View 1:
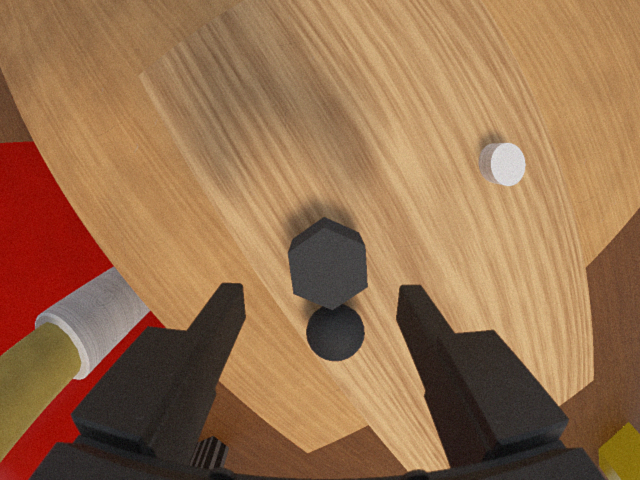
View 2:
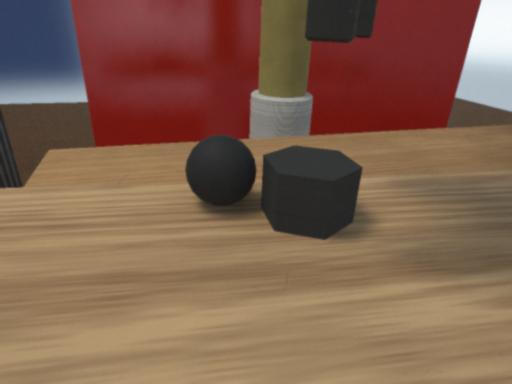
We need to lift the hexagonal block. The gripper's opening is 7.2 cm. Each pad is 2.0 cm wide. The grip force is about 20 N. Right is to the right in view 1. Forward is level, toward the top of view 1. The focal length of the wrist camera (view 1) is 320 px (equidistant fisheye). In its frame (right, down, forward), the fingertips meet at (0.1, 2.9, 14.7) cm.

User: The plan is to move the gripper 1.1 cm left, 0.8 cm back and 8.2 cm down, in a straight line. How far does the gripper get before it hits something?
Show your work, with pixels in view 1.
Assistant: Path of the gripper's tip: (321, 302) to (305, 262)
Height above the table: 10.5 cm to 2.3 cm
After 7.0 cm, a finger hits the hexagonal block at (366, 256).
Answer: About 7.0 cm

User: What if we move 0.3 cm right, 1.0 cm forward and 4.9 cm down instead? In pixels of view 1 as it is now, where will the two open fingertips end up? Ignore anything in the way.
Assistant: (266, 250) and (385, 251)

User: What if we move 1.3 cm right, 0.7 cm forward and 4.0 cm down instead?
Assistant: (280, 259) and (403, 260)
